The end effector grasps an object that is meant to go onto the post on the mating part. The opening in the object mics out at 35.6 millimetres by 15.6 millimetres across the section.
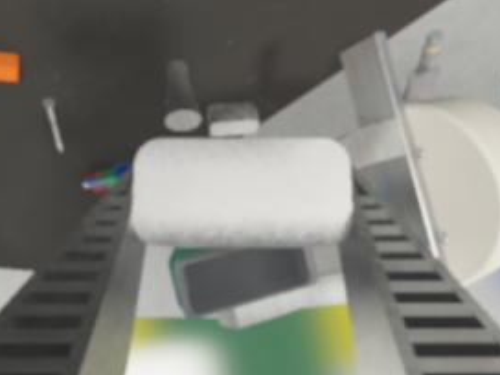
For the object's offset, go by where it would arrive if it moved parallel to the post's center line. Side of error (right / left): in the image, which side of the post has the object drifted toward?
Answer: Left

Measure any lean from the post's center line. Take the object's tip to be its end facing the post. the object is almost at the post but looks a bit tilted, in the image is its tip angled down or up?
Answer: its tip is angled down.

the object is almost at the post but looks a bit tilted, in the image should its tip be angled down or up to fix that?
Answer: its tip should be angled up.

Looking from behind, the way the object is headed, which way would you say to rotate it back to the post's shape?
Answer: Counterclockwise.

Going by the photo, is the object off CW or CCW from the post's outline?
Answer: It's off 15° CW.

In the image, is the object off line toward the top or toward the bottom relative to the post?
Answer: Toward the top

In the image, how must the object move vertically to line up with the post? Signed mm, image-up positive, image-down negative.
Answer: -17 mm

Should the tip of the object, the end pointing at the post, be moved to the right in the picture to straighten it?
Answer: No
